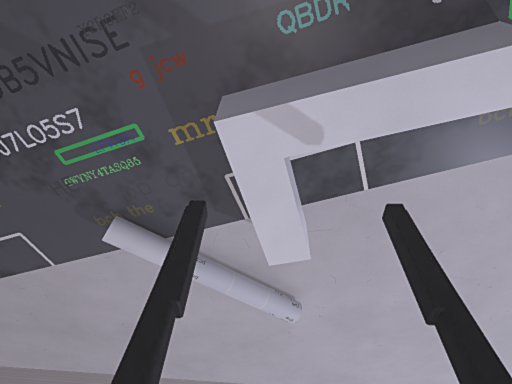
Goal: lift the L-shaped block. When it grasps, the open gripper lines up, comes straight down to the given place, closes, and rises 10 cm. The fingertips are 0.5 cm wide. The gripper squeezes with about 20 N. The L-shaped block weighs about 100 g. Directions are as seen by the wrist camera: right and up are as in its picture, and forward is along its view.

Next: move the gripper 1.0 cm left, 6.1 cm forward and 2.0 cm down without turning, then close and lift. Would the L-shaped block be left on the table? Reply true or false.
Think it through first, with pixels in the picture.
Open fingertips: [205, 237] and [321, 240]
Their height above the table: 1.5 cm
Way in: clear.
The fingers overlap it by 1.3 cm from their tips.
Width at the pads: 2.3 cm
Once gripped, the pads press on it head-on.
Weight: about 100 g
Center of mass: [324, 140], 6.3 cm horizontally from the middle of where it's gripped
The pads can hold that.
Answer: false

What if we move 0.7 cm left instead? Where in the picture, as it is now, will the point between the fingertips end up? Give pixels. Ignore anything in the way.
[275, 209]

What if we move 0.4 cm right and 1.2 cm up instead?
[304, 176]
